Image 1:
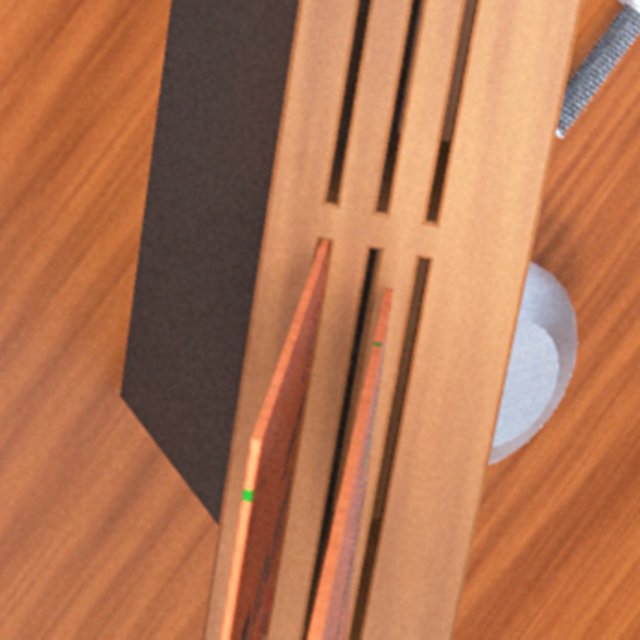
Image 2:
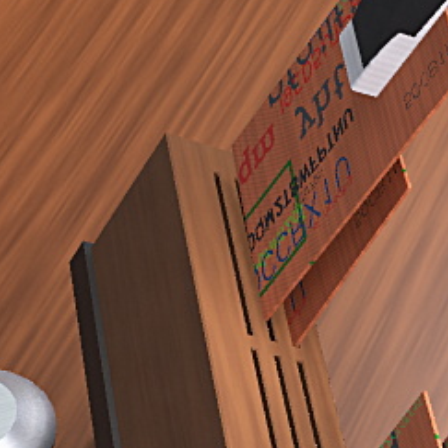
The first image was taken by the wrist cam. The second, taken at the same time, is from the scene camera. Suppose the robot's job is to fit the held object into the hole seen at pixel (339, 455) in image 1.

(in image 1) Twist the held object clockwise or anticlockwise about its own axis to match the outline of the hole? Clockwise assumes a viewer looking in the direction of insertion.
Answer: clockwise
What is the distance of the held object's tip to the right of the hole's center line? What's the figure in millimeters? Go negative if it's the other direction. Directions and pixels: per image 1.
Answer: 3.8
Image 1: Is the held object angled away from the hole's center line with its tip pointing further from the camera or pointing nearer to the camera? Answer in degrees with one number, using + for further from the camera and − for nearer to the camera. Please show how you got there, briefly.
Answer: If it were straight, the held object would be seen about 29° from end-on
It's seen about 24° from end-on
Its tail end leans 29 - 24 = 5° nearer to the camera, so its tip points further from the camera
Final answer: 5
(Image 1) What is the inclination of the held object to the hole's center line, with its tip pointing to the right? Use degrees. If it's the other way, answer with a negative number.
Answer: 0
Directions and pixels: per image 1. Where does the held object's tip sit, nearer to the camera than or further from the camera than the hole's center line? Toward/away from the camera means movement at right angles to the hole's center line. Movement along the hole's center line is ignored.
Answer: further
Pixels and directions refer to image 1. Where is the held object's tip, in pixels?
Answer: [360, 500]
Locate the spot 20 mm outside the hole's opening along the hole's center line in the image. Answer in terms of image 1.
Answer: [319, 537]
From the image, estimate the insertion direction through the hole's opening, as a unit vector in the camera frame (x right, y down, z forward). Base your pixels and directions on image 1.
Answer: [0.04, -0.29, 0.96]
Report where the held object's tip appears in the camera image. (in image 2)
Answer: [248, 231]
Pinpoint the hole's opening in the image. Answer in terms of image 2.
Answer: [255, 256]
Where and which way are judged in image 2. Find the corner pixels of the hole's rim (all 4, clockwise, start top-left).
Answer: [236, 181], [241, 182], [275, 337], [270, 336]
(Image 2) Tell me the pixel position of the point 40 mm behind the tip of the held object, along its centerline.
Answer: [333, 120]
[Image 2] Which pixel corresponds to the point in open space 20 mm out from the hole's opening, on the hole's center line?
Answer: [296, 197]
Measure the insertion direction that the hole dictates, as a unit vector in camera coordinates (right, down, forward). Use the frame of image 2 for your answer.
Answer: [-0.50, 0.73, 0.46]
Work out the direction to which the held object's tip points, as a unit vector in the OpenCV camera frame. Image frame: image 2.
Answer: [-0.51, 0.67, 0.53]
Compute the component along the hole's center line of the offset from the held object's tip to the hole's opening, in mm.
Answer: 4.3 mm
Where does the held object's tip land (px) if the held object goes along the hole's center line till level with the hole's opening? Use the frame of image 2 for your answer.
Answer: [239, 243]
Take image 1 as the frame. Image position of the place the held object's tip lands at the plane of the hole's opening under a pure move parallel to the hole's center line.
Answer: [363, 484]
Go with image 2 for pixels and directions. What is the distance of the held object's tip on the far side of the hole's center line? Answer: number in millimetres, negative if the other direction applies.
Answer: 0.9
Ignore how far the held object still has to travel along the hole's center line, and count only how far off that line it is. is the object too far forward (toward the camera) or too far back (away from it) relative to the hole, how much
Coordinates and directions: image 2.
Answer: too far back, 0.9 mm
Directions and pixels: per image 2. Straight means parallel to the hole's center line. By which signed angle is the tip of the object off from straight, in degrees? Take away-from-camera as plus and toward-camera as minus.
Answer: +5°
